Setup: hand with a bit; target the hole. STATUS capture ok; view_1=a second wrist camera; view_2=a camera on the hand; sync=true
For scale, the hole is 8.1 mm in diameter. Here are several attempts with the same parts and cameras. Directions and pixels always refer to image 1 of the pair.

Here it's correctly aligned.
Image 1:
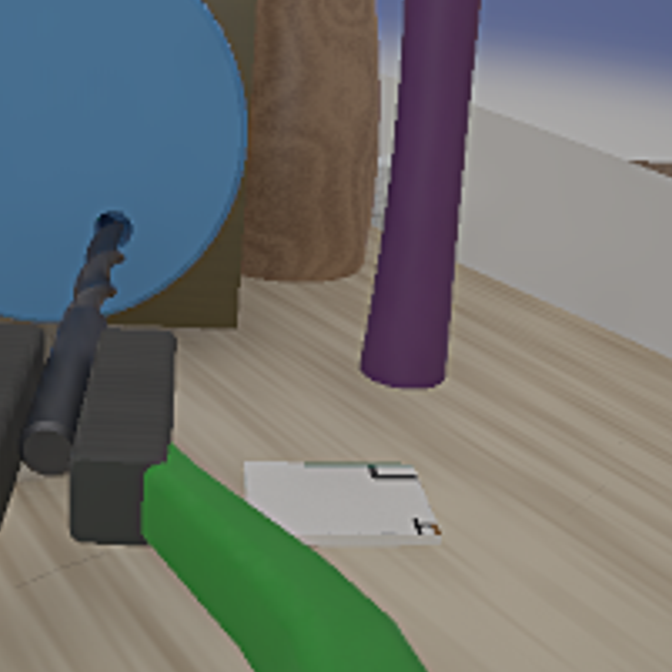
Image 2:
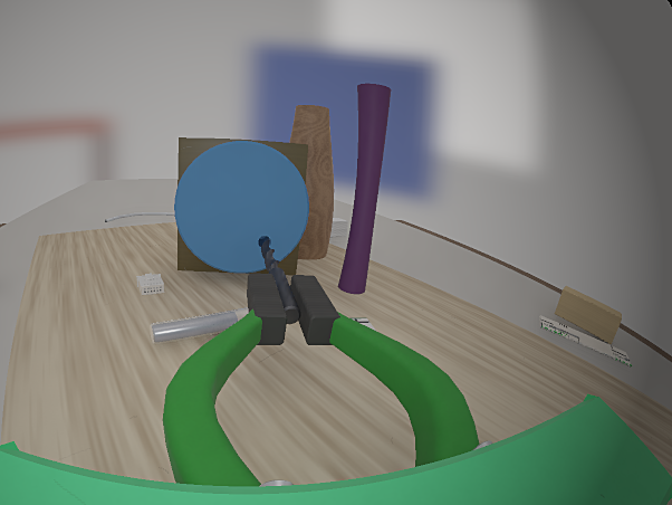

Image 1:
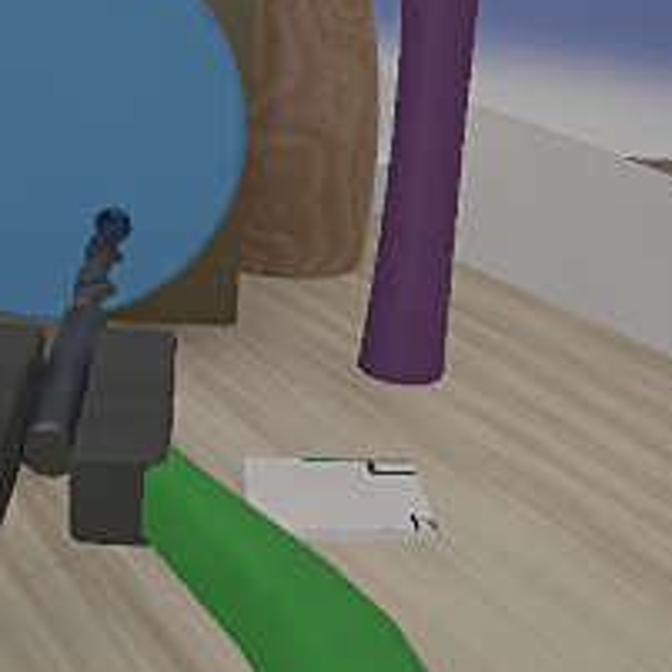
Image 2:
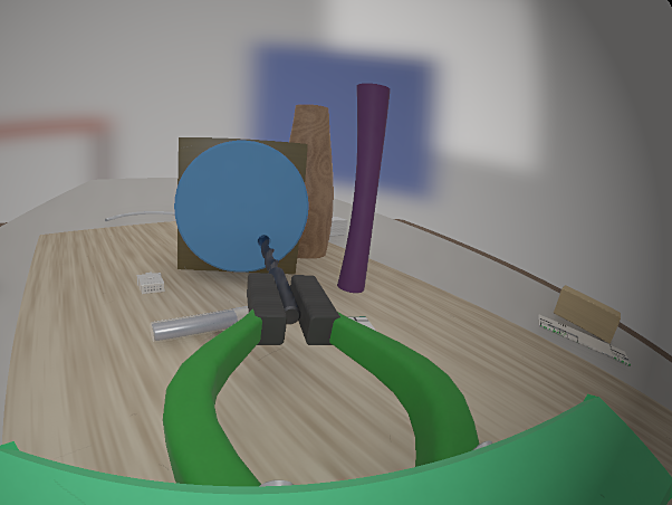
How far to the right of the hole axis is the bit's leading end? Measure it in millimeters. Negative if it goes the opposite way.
0.0
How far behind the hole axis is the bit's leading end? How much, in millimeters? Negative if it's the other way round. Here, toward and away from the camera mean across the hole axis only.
0.0
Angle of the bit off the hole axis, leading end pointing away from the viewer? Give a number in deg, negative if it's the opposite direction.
0
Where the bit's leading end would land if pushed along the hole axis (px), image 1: (112, 227)

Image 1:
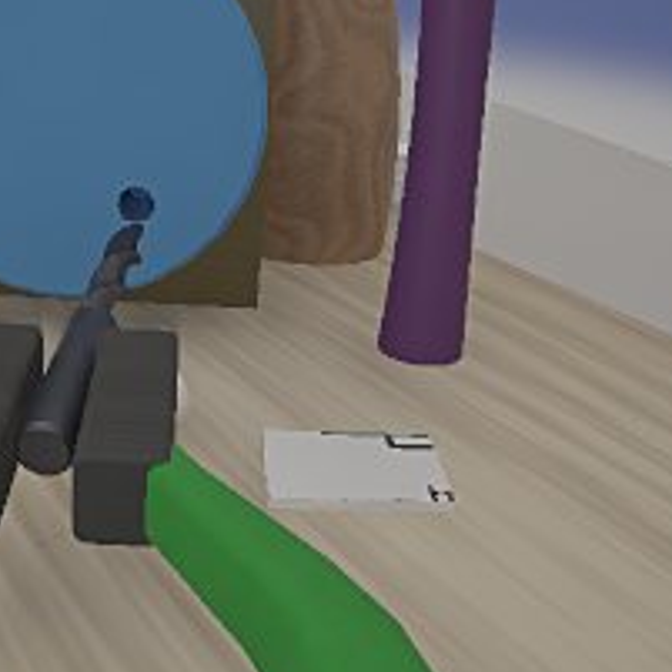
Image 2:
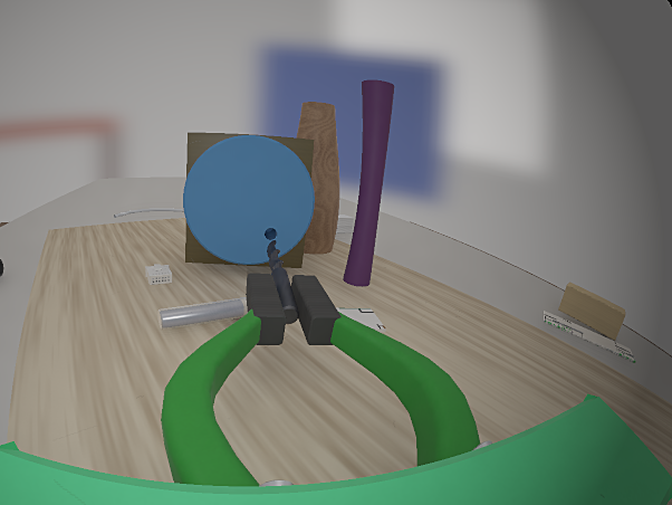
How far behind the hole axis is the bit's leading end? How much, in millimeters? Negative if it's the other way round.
4.0
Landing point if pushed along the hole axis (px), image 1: (135, 224)

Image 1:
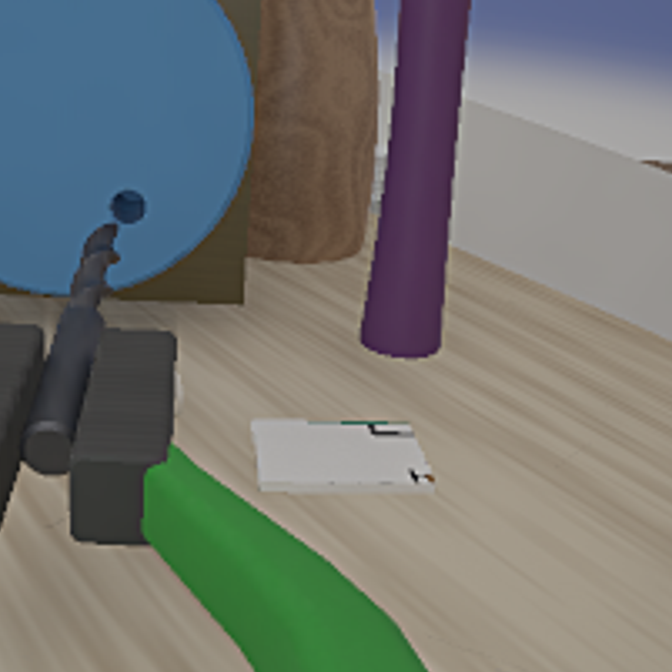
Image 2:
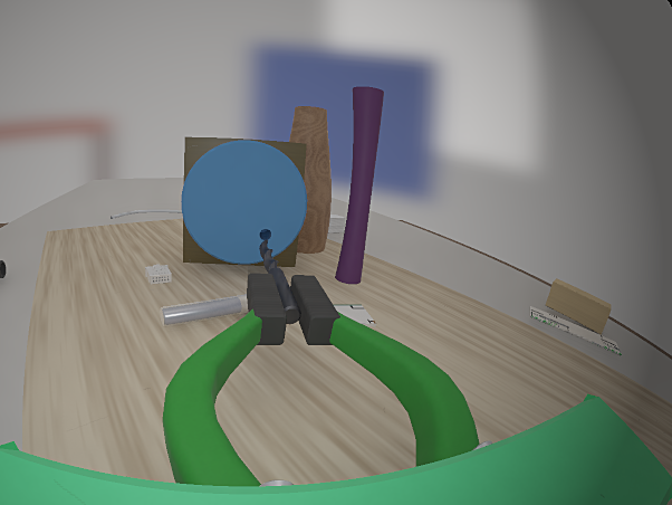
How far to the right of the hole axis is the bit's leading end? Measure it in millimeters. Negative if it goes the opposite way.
-2.8
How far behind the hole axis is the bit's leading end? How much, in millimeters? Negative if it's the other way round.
2.0
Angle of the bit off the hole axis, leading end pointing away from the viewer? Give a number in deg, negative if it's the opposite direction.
0
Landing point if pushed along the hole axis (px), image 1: (113, 212)

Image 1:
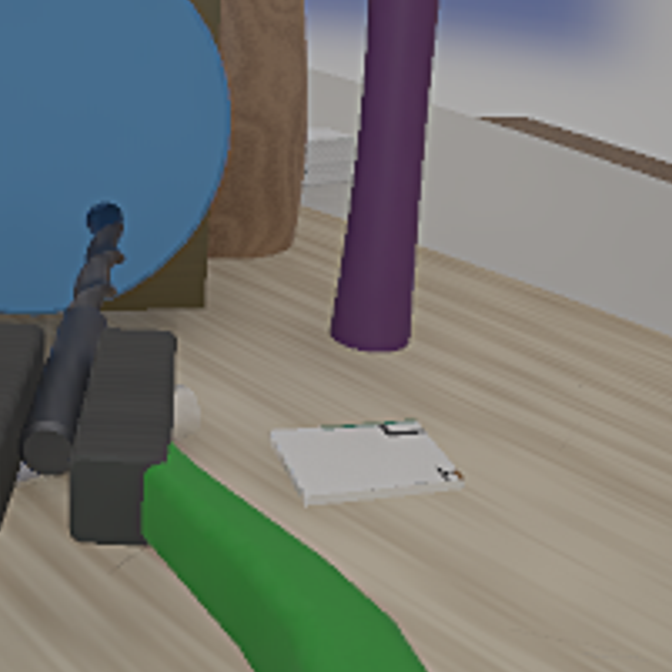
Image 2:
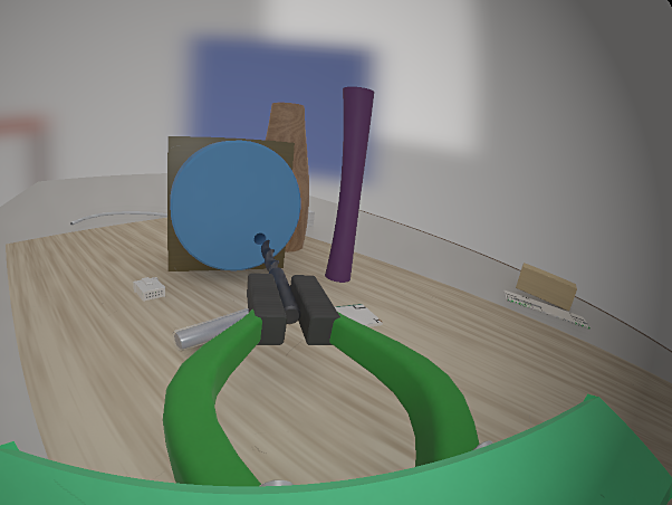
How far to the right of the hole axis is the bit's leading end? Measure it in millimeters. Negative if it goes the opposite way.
0.0
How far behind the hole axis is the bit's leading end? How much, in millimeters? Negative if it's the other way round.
0.0
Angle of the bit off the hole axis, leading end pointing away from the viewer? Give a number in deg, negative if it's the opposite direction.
5
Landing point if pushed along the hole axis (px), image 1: (105, 220)
